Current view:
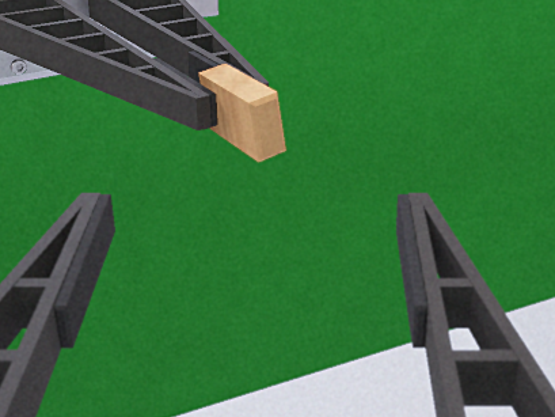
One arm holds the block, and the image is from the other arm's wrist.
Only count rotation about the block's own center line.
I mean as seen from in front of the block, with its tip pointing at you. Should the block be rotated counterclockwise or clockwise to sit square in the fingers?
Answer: clockwise
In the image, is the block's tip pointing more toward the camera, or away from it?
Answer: toward
